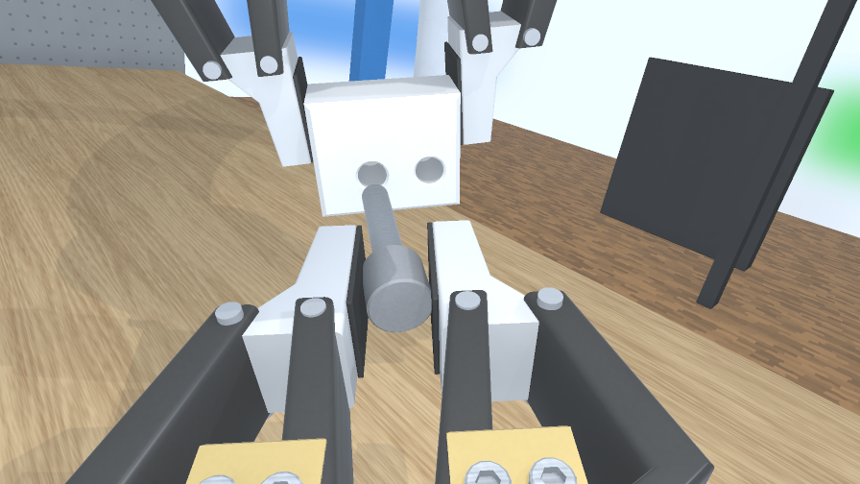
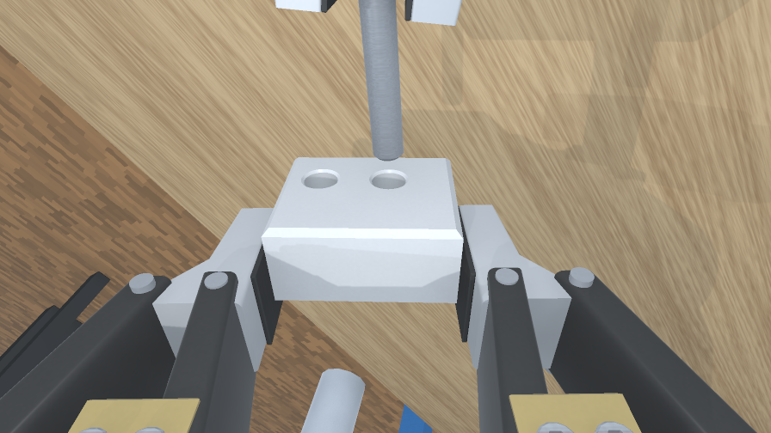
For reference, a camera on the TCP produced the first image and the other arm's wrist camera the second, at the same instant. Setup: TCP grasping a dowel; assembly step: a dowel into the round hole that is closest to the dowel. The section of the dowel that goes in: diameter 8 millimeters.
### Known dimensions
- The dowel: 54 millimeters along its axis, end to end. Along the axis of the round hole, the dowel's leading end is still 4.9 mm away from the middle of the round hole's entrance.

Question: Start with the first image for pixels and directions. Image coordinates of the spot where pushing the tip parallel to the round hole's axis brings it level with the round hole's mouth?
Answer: (373, 187)

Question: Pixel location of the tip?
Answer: (374, 194)

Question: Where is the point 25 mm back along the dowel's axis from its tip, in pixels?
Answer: (384, 237)

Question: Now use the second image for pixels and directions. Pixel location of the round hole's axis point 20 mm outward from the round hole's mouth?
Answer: (387, 105)

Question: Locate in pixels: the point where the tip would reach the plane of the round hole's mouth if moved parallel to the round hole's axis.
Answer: (388, 171)

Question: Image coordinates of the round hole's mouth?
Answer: (388, 179)

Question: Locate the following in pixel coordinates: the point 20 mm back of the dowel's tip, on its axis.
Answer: (383, 80)

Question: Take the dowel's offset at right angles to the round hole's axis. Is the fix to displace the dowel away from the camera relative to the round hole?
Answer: No

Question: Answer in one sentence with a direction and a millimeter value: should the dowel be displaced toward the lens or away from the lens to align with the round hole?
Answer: It should be displaced 3.8 mm toward the lens.

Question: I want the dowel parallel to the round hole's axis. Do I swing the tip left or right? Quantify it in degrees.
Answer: Left, 3°

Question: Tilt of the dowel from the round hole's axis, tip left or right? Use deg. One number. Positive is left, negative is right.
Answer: -3

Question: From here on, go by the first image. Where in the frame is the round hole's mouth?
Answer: (372, 176)

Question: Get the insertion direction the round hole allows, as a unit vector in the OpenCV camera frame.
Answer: [-0.14, -0.54, 0.83]

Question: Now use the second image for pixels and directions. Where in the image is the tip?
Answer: (388, 155)

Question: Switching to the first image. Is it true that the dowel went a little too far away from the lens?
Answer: Yes

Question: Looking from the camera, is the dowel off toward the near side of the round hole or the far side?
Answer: Far side
